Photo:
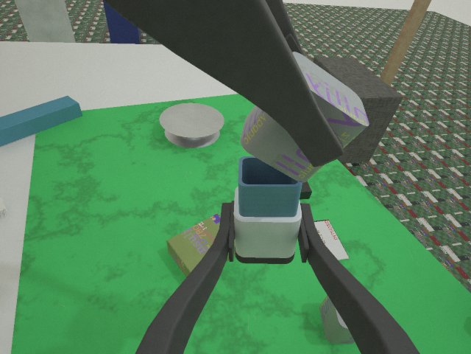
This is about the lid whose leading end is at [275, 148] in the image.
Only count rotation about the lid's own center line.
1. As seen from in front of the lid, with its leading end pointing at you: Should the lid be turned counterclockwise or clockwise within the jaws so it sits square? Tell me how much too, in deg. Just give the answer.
clockwise, 7°
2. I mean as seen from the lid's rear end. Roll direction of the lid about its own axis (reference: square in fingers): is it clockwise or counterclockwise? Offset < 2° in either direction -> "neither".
clockwise
